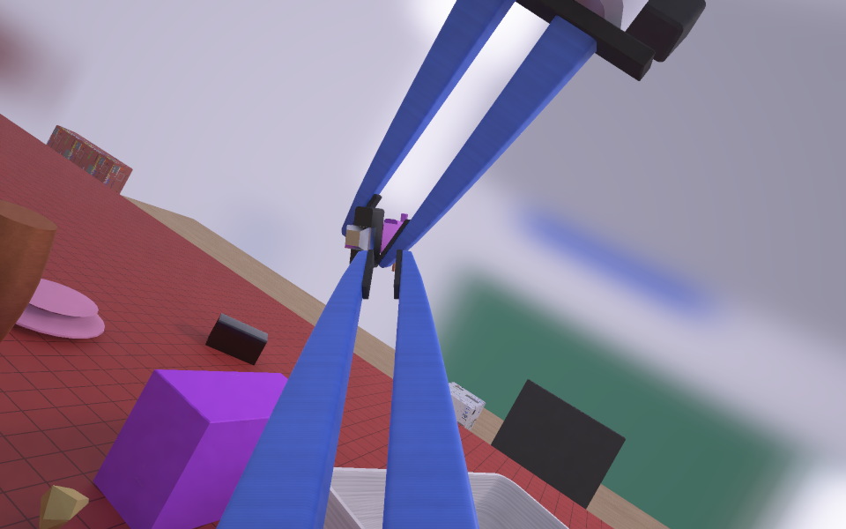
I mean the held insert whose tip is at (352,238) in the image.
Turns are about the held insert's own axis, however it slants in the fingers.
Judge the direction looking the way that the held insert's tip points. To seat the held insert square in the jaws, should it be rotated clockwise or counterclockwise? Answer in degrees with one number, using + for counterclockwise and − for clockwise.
30
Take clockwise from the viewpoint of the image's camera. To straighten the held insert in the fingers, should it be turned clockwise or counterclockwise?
clockwise
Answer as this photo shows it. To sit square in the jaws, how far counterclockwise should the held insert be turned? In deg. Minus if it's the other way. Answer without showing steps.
-30
